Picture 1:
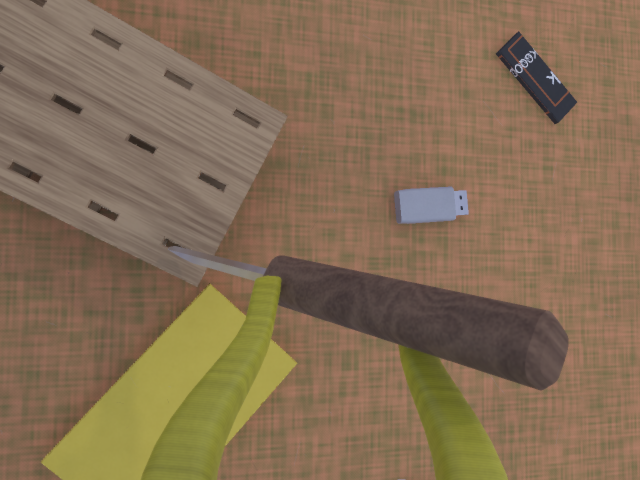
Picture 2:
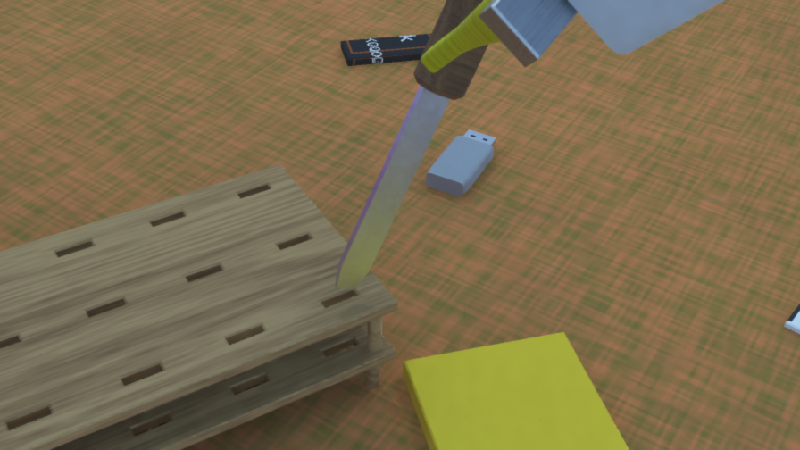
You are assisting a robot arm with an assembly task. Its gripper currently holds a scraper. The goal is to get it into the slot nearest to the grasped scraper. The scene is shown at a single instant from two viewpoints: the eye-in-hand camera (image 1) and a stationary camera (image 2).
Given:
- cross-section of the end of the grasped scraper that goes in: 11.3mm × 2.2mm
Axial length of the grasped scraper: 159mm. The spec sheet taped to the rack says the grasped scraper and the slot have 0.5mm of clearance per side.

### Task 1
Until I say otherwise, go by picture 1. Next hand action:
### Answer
Tilt the scraper's tail end 29.6° to the left and 8.3° toward the top of the picture, pivoting on its tip. Roll it 3.0° anticlockwise, as seen from its tail end. Shift the scraper 2.2 mm toward the top of the picture. Then push it straight in.

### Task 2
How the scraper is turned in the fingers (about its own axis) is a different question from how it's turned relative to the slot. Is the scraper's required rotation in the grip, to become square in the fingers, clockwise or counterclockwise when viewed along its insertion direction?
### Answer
Counterclockwise

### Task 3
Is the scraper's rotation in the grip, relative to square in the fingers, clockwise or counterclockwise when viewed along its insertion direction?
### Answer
Clockwise
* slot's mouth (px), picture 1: (176, 247)
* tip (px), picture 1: (174, 252)
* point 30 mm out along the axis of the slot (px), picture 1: (173, 244)
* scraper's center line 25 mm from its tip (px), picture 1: (205, 260)
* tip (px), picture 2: (344, 288)
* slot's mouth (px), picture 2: (339, 297)
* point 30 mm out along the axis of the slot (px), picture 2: (339, 227)
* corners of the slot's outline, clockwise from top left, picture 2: (320, 300), (353, 288), (358, 294), (325, 306)
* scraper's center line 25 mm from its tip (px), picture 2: (375, 220)
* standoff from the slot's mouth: 5.6 mm
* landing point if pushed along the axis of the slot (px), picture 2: (344, 300)
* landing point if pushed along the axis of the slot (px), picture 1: (175, 252)
